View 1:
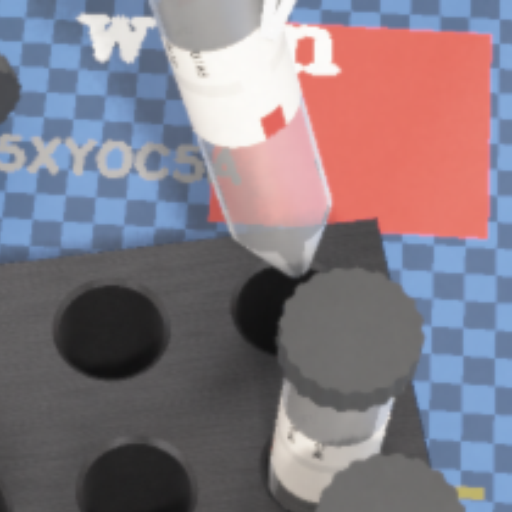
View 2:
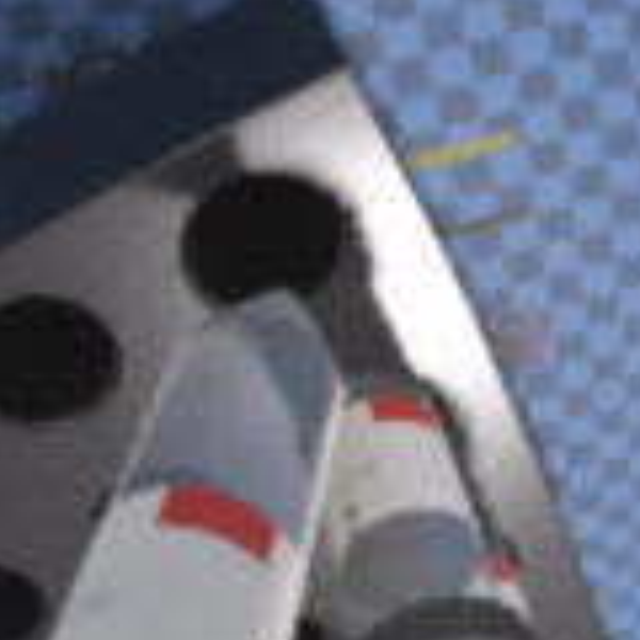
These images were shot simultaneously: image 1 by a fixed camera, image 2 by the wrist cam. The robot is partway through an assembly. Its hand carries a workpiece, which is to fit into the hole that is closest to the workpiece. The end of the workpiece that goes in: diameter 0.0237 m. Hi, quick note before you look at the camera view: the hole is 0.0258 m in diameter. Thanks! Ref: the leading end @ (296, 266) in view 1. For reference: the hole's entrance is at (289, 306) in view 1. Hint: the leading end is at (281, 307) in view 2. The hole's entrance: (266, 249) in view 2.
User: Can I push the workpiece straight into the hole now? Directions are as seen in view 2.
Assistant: Not yet. Tilt the workpiece's back end 16 deg to the right and 5 deg away from the viewer, pivoting on its leading end. Then slide it straight in.
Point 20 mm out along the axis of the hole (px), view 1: (297, 263)
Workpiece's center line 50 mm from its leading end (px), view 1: (252, 126)
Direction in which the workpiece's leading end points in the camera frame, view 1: [0.31, 0.47, 0.83]
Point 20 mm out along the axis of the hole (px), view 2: (283, 314)
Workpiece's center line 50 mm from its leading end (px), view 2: (212, 523)
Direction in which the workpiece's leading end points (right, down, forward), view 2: [0.24, -0.68, 0.70]
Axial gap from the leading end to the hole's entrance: 18 mm
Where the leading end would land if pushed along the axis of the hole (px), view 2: (266, 248)
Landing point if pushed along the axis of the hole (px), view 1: (289, 306)
